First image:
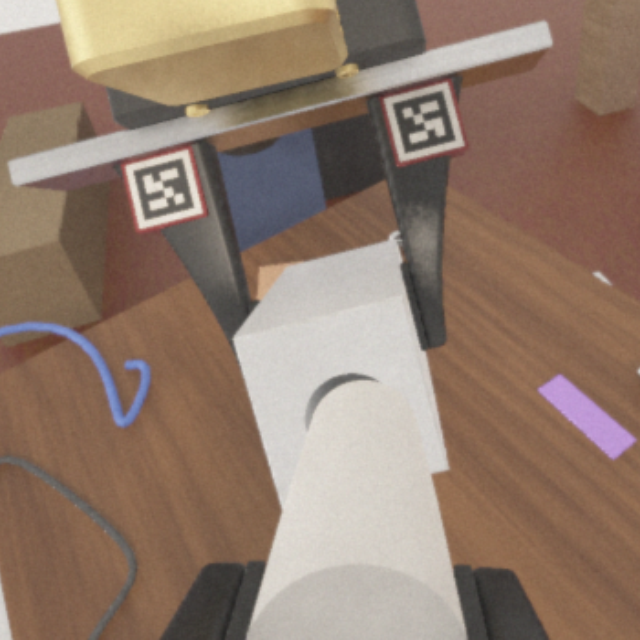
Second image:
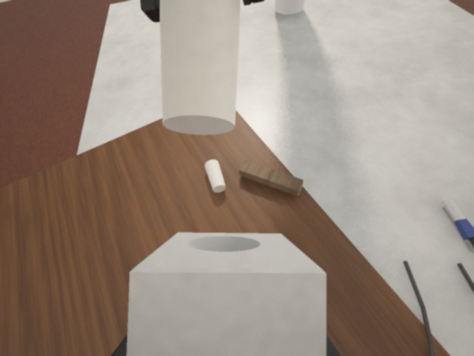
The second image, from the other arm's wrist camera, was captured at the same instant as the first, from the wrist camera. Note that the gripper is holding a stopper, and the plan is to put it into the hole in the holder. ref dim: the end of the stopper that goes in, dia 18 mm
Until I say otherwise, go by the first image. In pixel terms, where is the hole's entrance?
[352, 419]
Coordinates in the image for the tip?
[364, 431]
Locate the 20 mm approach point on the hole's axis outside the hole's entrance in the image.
[346, 474]
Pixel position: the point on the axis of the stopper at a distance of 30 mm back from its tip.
[359, 577]
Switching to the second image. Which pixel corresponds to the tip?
[199, 126]
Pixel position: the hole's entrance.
[224, 242]
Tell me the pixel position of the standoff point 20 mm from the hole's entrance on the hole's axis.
[225, 167]
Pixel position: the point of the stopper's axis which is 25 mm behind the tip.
[200, 20]
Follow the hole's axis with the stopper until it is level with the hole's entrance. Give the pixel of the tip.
[196, 252]
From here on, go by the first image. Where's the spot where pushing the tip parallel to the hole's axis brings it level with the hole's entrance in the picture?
[368, 362]
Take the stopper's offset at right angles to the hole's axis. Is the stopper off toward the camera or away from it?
toward
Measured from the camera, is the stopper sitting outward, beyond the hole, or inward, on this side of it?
Inward
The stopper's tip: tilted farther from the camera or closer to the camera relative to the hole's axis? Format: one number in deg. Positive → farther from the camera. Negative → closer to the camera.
0
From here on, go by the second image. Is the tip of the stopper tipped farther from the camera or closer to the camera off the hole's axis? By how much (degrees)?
Closer, 1°
